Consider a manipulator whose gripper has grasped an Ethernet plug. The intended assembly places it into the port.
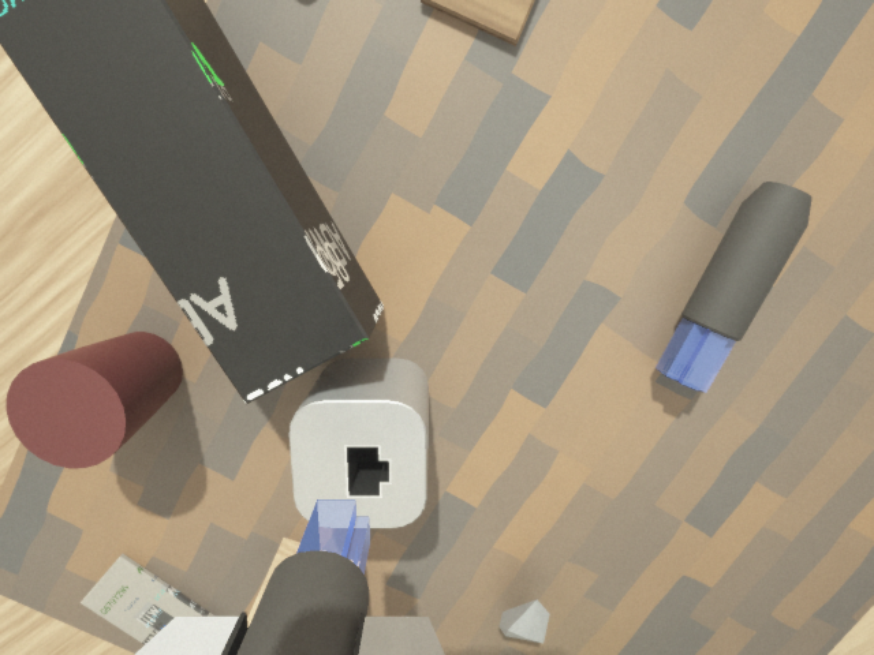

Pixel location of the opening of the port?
x=363, y=471

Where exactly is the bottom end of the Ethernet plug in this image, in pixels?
x=338, y=528

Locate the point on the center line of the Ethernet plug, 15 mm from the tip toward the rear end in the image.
x=319, y=591

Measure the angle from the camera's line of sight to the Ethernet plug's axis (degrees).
36

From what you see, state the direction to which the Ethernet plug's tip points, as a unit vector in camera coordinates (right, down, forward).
[0.00, -0.25, 0.97]

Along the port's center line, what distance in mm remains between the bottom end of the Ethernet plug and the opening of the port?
25.3 mm

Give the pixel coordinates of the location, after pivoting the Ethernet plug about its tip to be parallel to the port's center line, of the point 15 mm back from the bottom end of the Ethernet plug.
x=319, y=591

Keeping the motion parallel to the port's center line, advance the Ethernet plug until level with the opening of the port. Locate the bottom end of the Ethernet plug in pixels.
x=359, y=458

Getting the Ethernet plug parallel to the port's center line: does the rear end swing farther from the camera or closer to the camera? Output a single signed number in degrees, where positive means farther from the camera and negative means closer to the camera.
0

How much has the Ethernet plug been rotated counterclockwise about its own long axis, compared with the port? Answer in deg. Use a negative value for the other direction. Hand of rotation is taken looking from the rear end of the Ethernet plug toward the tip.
0

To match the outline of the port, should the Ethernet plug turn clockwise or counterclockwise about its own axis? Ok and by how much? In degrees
0 deg

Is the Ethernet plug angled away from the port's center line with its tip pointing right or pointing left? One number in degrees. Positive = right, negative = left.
0

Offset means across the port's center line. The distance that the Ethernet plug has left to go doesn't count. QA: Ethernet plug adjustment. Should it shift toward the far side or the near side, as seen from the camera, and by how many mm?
Far side, 2.9 mm
